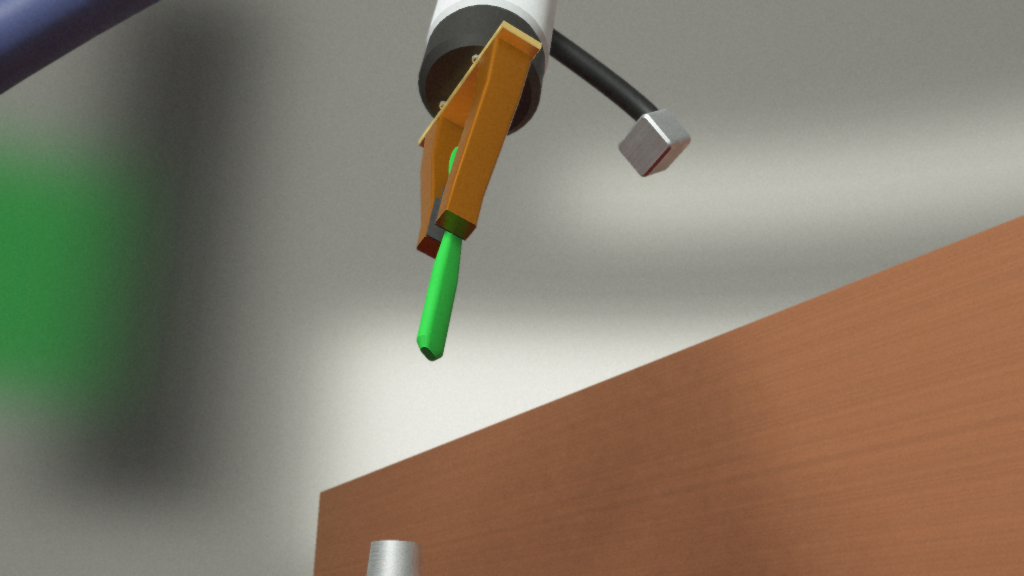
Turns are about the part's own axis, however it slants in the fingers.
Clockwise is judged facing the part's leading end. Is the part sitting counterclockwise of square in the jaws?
No
